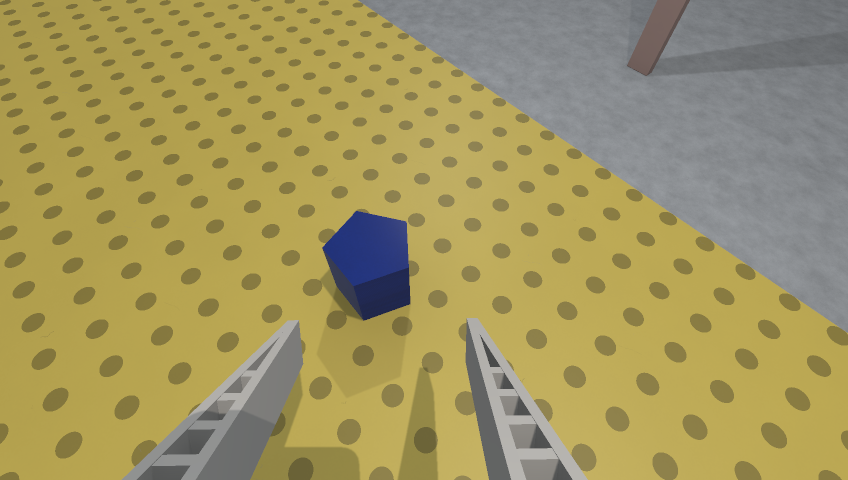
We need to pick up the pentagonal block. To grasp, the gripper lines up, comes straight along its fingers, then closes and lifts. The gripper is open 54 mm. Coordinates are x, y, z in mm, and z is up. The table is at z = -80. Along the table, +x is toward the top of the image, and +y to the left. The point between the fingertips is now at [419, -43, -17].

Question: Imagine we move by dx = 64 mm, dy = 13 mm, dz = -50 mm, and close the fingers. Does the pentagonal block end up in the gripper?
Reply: Yes

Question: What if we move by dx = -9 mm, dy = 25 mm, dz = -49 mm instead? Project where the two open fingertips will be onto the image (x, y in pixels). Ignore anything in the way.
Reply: [267, 404] and [396, 402]

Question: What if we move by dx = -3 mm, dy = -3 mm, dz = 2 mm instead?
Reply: [308, 349] and [477, 346]

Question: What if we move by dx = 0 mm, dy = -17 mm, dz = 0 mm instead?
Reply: [352, 342] and [517, 340]

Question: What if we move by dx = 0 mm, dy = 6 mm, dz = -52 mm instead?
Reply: [316, 383] and [439, 382]

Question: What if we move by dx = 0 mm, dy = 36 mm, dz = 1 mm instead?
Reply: [190, 341] and [357, 339]

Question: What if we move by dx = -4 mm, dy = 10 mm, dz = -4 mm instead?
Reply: [270, 357] and [434, 355]

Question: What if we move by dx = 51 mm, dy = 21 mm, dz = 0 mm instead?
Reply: [270, 217] and [406, 216]
